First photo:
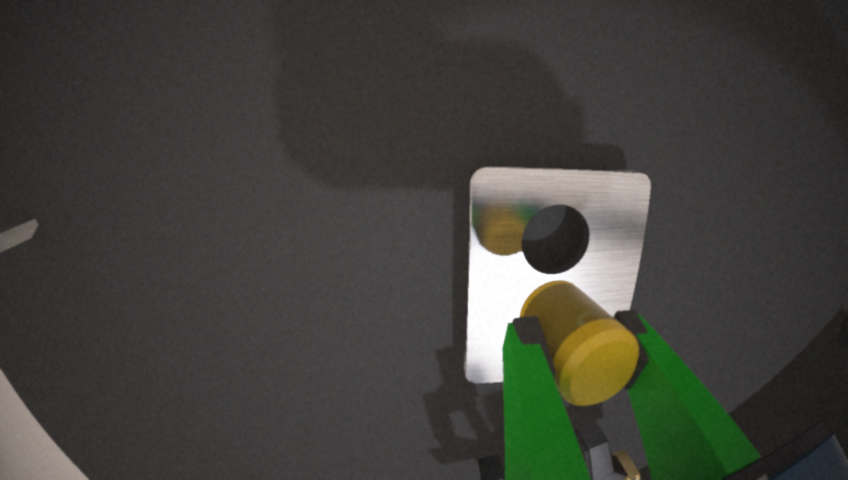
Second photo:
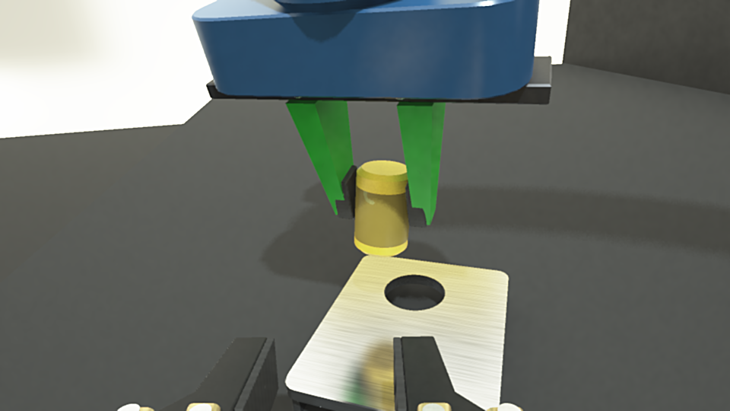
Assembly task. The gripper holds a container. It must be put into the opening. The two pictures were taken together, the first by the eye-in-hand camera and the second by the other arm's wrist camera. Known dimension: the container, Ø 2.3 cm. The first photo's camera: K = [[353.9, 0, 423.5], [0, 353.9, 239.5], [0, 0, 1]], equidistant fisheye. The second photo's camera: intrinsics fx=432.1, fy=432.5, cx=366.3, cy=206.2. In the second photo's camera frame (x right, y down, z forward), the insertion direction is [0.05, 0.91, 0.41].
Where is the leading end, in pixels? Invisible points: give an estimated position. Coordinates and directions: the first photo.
[549, 310]
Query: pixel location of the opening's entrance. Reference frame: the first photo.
[556, 240]
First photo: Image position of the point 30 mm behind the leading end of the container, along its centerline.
[594, 361]
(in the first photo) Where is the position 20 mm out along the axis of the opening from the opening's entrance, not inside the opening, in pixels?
[576, 259]
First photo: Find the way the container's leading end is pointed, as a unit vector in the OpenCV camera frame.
[-0.08, -0.27, 0.96]
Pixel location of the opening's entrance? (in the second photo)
[414, 291]
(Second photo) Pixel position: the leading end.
[380, 246]
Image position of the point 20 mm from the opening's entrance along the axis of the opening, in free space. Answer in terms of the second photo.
[414, 255]
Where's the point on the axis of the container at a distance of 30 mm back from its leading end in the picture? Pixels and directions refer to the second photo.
[384, 181]
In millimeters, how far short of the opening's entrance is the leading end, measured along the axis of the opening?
31 mm
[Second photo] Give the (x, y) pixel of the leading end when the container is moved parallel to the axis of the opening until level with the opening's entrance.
[383, 303]
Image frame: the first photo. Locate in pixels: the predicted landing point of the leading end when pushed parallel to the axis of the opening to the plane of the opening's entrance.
[525, 272]
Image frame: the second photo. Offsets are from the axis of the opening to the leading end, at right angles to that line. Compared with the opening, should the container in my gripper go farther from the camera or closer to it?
It should go farther from the camera.
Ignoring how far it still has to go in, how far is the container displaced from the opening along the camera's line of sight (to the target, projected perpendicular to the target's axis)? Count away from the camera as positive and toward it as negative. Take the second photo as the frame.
-9 mm
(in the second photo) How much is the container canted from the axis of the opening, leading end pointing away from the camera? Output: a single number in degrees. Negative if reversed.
-1
